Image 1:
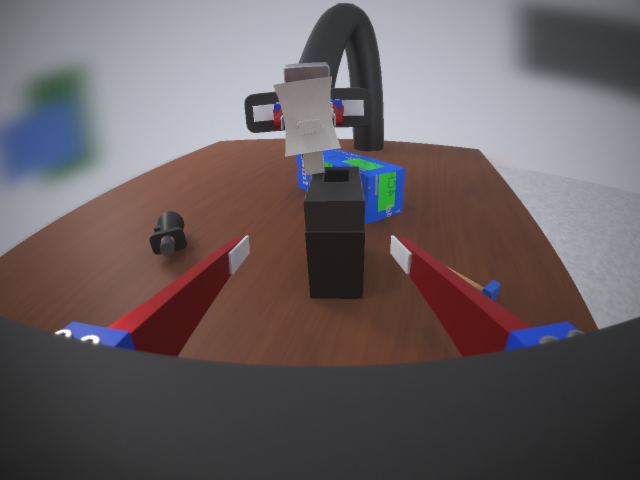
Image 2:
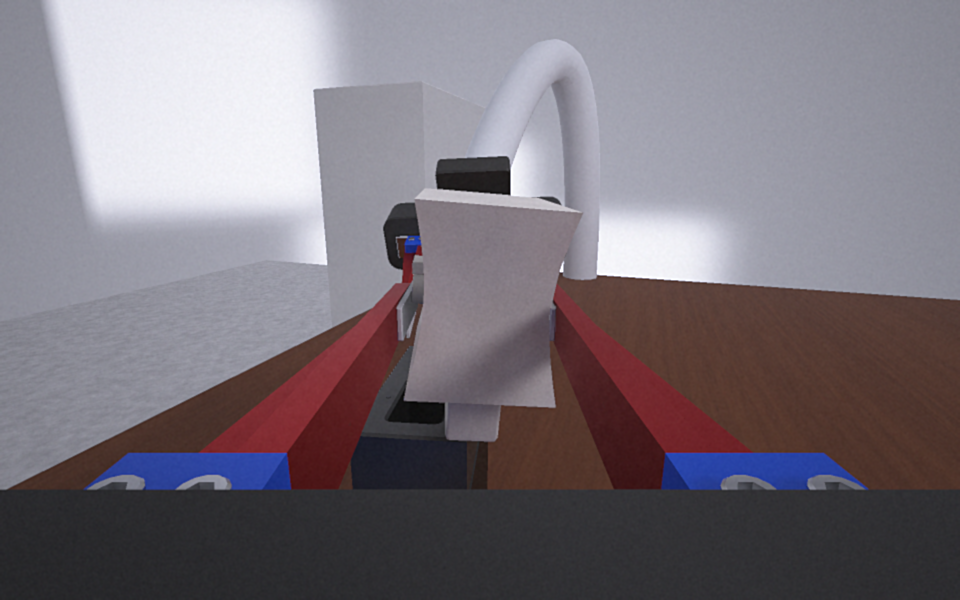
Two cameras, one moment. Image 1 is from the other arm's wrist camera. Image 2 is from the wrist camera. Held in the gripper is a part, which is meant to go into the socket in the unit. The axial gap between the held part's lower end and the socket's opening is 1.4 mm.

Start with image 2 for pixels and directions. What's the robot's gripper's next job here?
Swing the part's top 5 degrees to the left, pivoting on its tip. Roll it 10 degrees clockwise, as seen from its top. Shift the part 16 mm to the left and 16 mm away from the viewer. Then guide it straight in.
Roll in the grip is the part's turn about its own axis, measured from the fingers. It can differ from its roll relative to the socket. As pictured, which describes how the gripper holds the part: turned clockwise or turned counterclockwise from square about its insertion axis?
It's held turned counterclockwise from square.
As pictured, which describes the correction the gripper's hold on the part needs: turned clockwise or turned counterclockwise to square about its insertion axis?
It needs to be turned clockwise.
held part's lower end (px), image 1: (313, 169)
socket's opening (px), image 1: (336, 174)
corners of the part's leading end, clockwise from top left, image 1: (303, 166), (321, 163), (325, 172), (305, 175)
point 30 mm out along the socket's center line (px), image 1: (335, 137)
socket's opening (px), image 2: (423, 398)
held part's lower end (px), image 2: (469, 416)
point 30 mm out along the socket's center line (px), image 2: (420, 322)
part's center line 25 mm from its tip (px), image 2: (475, 348)
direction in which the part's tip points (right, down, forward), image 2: [-0.09, 0.97, 0.25]
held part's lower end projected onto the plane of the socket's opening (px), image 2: (469, 420)
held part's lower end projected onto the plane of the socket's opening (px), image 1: (314, 170)
